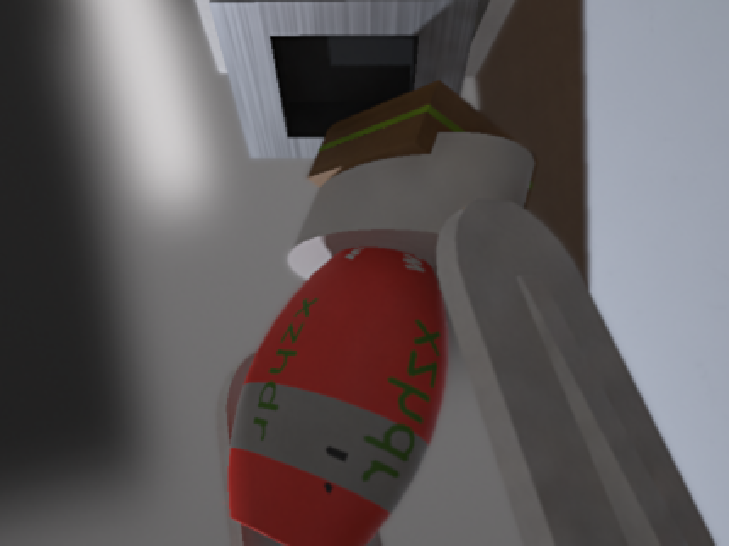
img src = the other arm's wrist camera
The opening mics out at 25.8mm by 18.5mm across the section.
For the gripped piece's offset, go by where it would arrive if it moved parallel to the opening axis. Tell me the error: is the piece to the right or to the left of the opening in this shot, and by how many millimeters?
To the right, 11 millimeters

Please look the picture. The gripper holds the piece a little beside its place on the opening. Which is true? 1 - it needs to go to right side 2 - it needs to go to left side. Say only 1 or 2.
2

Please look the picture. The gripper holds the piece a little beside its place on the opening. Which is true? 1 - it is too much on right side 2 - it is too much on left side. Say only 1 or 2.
1

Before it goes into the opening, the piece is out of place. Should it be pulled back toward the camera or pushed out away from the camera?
Pulled back

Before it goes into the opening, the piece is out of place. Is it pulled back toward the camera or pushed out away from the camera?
Pushed out

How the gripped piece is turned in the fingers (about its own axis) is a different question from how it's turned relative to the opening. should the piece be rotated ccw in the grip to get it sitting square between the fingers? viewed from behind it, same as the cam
yes

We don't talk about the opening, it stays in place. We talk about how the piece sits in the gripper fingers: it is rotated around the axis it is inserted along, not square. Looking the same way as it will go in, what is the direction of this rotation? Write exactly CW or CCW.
CW

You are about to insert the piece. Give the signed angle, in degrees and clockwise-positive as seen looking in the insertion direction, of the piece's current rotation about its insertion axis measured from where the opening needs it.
+37°

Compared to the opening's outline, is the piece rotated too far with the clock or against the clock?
with

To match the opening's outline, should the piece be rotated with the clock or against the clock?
against

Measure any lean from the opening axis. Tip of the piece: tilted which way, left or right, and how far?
21° to the right

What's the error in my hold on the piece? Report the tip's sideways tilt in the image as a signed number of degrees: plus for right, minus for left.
21°

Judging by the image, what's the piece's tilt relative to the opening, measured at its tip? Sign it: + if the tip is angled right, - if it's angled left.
21°
